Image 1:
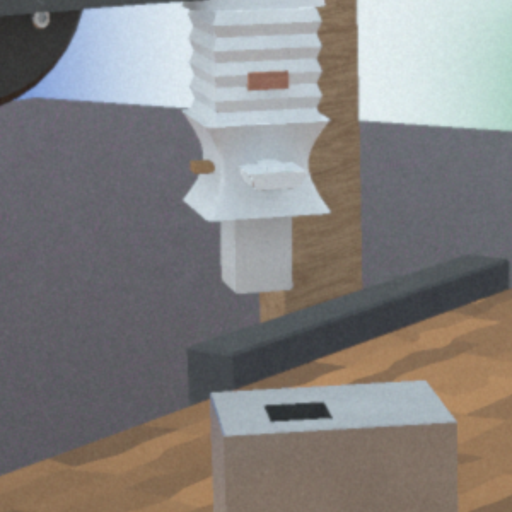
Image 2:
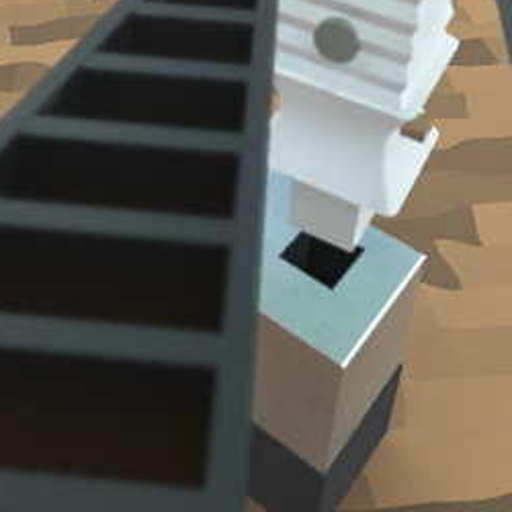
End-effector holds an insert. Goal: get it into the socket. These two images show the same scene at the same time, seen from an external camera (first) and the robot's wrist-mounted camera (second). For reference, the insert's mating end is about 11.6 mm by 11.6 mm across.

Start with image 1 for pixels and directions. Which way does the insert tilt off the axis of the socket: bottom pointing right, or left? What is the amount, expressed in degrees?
left, 1.0°
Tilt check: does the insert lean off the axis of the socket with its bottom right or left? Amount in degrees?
left, 1.0°
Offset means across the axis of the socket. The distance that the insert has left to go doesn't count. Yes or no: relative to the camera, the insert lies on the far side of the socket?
Yes
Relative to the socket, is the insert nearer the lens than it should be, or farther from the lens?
Farther
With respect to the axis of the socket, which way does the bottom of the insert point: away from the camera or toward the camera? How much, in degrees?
away, 1.9°
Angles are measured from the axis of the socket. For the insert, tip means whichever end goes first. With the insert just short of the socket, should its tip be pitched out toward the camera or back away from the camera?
Out toward the camera
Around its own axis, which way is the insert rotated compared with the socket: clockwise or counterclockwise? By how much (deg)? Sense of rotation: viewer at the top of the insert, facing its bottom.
counterclockwise, 8.6°
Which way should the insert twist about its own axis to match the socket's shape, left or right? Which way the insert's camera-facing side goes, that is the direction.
left
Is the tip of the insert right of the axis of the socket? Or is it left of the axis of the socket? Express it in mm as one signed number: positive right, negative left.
-7.5
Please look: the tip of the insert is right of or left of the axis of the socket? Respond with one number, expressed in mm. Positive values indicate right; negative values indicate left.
-7.5
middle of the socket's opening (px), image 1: [297, 411]
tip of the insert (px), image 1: [256, 285]
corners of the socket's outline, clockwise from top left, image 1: [263, 405], [324, 401], [333, 418], [270, 422]
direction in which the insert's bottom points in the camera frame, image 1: [0.01, 0.97, 0.26]
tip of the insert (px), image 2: [333, 216]
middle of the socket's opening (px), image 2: [322, 252]
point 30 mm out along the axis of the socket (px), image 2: [338, 138]
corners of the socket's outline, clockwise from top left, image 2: [312, 217], [365, 249], [332, 290], [277, 256]
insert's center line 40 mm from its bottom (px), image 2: [363, 20]
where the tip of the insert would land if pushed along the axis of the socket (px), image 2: [319, 307]
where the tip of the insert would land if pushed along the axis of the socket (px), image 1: [259, 399]
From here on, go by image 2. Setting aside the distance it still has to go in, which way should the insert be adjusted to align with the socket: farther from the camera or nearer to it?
Farther
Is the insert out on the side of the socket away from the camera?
No
